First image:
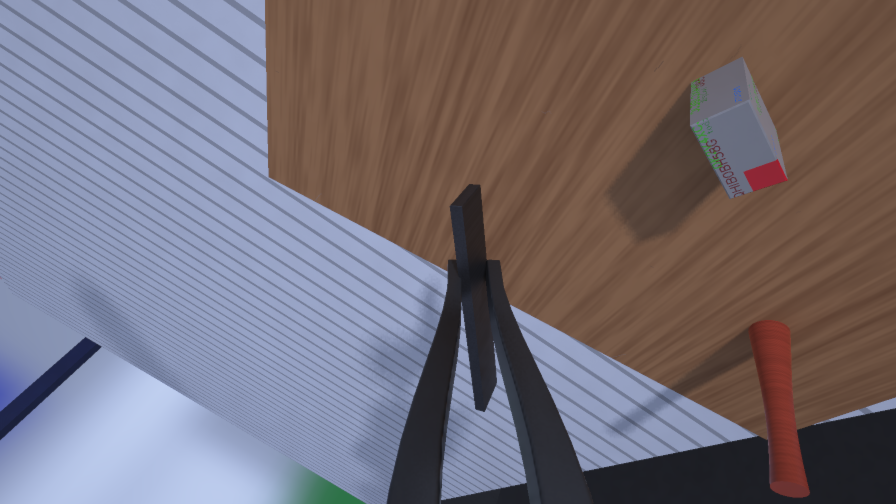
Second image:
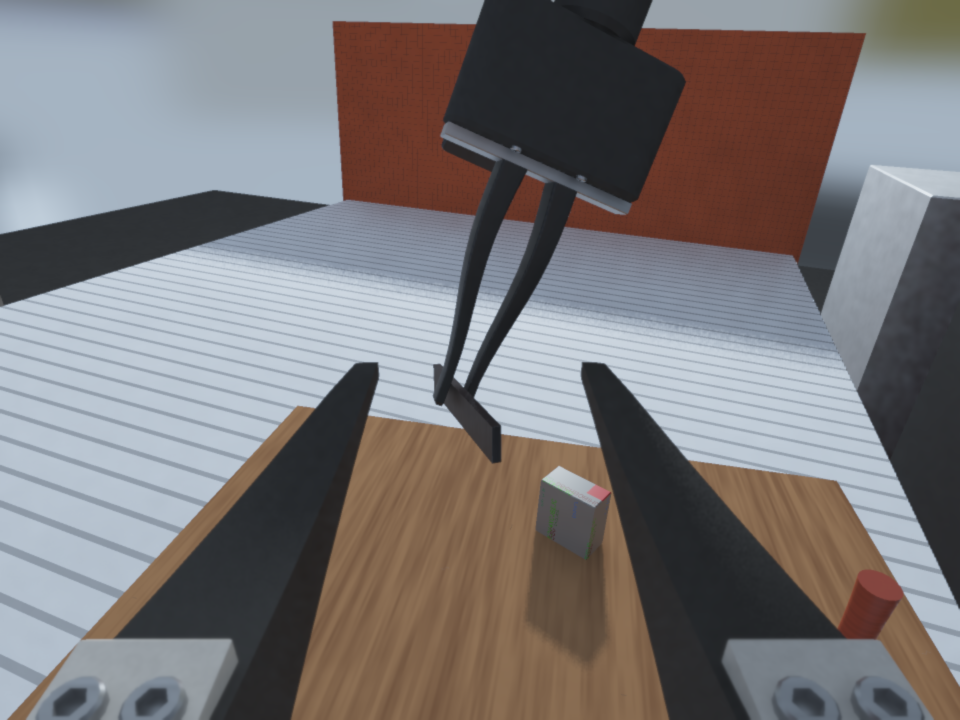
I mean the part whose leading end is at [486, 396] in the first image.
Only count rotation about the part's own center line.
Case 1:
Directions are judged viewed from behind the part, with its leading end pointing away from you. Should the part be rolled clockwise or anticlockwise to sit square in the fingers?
Anticlockwise
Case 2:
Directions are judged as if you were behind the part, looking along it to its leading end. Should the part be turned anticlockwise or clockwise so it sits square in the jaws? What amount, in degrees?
Anticlockwise, 22.5 deg
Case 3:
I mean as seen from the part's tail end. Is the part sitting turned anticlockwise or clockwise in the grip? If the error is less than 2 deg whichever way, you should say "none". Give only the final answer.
Clockwise
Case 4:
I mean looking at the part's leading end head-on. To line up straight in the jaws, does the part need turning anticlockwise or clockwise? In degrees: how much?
Clockwise, 22.5 deg
